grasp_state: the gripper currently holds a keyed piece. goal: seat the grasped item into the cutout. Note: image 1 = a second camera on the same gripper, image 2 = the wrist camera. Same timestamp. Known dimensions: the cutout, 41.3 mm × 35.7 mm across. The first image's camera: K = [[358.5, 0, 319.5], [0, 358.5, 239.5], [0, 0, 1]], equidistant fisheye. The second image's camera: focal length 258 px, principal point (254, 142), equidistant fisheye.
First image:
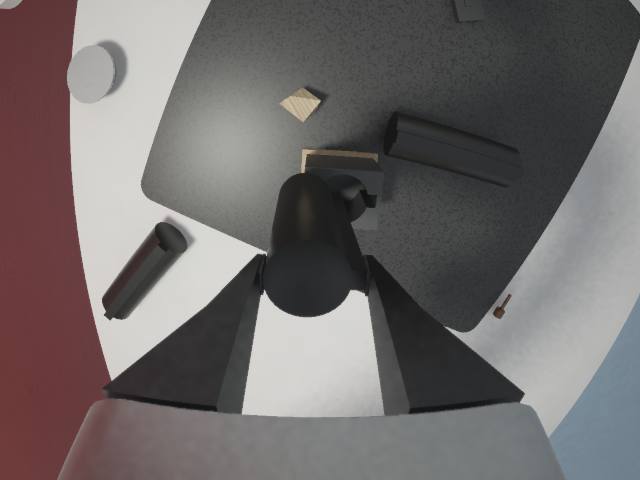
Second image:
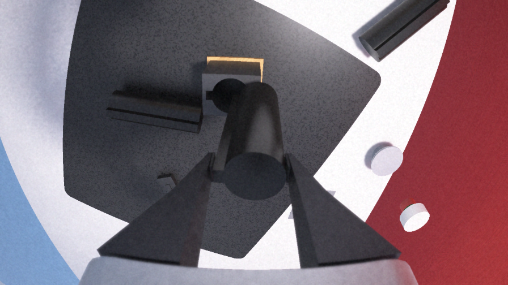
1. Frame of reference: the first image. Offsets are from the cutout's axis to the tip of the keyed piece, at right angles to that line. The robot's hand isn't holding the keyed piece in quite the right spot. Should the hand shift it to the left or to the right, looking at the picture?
It should shift it to the right.
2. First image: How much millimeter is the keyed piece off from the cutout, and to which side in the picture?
25.5 mm to the left
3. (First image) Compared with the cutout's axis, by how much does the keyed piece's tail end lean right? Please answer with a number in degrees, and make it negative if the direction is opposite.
2
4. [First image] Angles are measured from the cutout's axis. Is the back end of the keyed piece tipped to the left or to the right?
right
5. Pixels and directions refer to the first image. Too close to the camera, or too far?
Too close.
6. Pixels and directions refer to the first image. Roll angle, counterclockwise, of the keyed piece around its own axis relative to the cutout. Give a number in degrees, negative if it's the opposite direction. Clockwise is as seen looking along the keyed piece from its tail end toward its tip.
2
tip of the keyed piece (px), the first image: (304, 198)
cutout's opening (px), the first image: (342, 199)
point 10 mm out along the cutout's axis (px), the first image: (343, 204)
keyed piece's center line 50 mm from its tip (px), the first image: (305, 225)
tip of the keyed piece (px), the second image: (258, 99)
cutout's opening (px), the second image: (230, 96)
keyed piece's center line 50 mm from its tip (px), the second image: (257, 126)
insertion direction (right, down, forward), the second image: [0.00, -0.54, 0.84]
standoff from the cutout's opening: 3.7 mm
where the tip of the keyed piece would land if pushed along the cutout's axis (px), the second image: (258, 98)
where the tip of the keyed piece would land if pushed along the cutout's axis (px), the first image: (305, 196)
